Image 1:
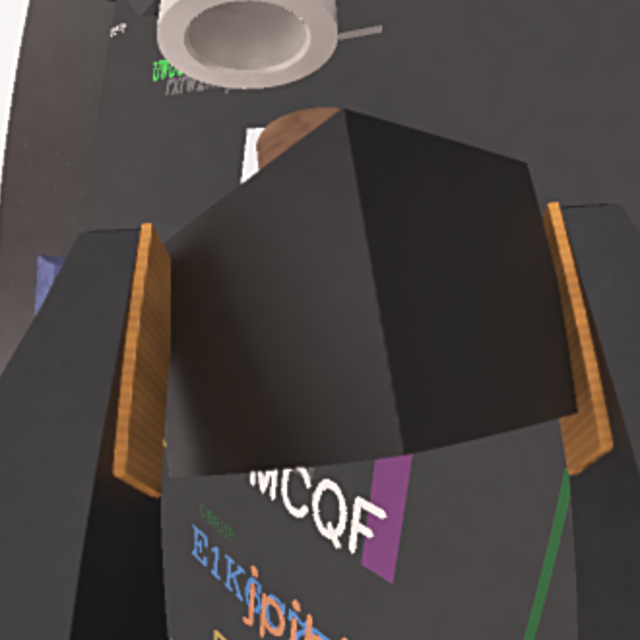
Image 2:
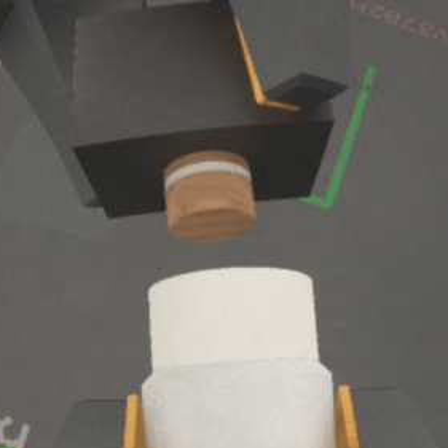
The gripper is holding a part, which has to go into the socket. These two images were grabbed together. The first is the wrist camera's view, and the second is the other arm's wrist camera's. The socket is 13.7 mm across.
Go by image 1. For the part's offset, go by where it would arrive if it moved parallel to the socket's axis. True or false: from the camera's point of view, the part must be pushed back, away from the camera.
False
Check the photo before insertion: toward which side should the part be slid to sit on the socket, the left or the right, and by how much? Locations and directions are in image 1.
The left, 7.3 mm
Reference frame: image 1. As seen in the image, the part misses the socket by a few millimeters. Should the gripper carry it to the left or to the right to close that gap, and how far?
To the left, 7.3 mm
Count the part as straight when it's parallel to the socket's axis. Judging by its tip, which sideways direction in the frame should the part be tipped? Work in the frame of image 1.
Right
